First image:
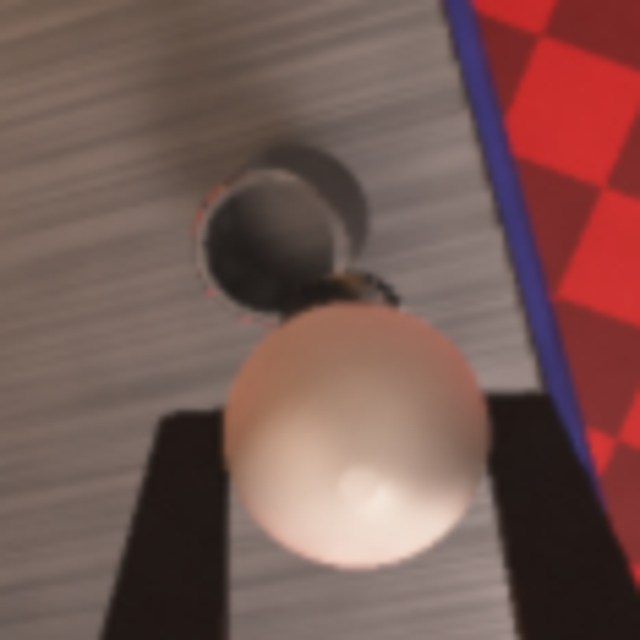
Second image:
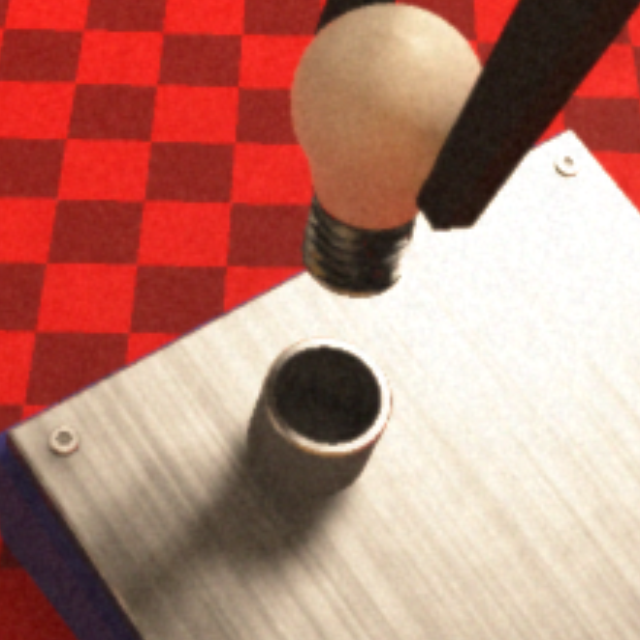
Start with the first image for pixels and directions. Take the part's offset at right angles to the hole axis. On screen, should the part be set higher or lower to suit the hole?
higher
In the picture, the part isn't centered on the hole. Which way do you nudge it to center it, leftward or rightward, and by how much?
Leftward, 11.4 mm
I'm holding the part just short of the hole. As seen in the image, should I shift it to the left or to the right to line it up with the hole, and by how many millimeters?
To the left, 11.4 mm
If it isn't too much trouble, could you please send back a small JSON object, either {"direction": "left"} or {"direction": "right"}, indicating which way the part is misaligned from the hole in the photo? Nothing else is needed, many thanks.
{"direction": "right"}
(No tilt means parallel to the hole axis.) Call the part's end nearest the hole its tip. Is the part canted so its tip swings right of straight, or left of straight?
Left
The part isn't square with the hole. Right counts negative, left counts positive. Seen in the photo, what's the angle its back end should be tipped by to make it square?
11.7°
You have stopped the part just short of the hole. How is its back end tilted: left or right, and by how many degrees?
Right, 11.7°
